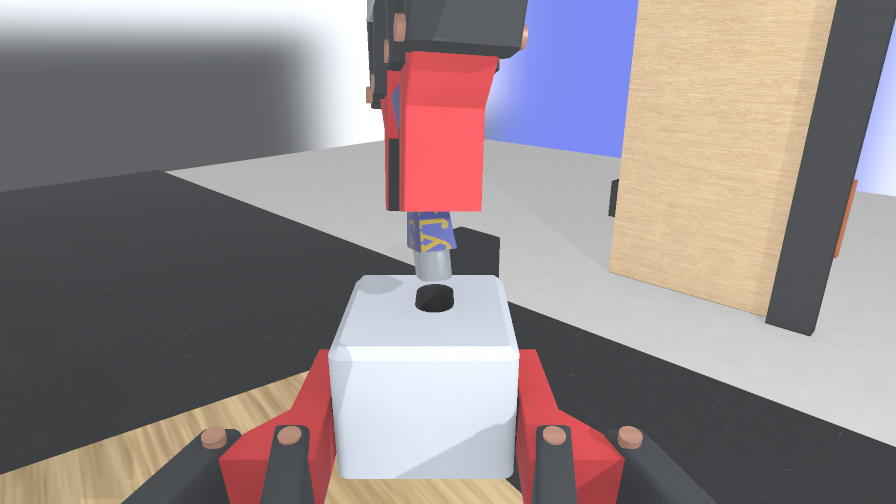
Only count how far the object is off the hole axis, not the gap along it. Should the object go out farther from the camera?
Yes
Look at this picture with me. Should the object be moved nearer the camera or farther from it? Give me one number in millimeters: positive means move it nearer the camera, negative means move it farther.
-5.2 mm
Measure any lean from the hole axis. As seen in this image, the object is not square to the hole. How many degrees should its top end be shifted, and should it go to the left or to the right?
5.4 degrees, to the right
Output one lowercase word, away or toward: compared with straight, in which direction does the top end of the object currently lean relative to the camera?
away
